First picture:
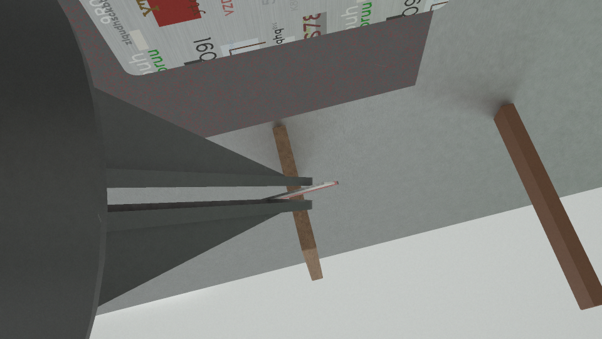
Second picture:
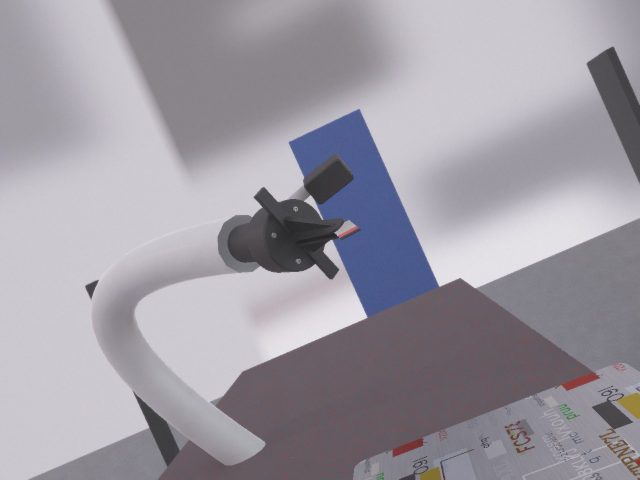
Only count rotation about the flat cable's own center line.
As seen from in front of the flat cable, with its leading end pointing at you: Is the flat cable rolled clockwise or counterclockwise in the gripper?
clockwise

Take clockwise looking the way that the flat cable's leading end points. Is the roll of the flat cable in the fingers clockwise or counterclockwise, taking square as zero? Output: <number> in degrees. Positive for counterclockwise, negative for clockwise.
16
